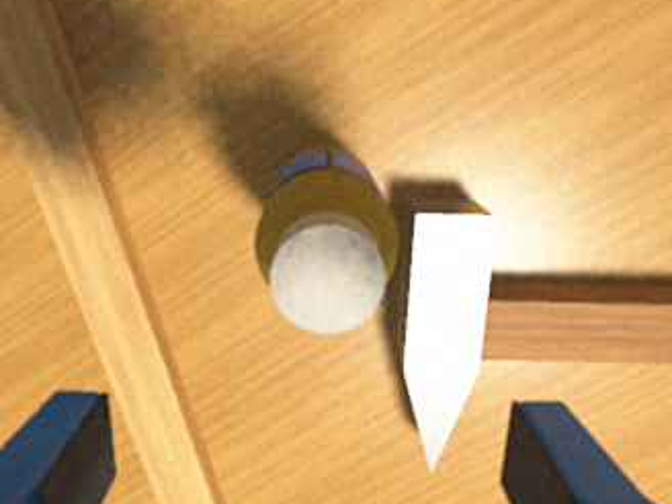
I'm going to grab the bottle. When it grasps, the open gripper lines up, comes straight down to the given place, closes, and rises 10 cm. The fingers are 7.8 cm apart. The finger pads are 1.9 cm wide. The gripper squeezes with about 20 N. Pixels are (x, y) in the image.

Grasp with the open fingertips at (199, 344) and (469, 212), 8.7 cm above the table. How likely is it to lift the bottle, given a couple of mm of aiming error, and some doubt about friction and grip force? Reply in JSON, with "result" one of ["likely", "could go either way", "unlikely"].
{"result": "likely"}
